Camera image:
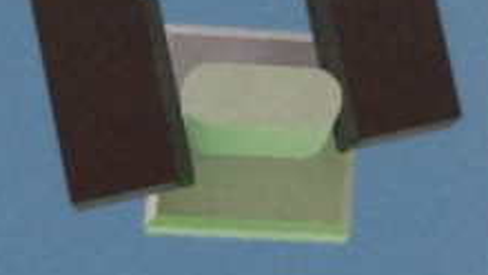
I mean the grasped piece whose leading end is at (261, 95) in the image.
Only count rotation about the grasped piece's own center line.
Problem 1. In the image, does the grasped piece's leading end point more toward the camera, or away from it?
toward

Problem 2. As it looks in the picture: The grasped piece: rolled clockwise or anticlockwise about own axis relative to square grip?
clockwise
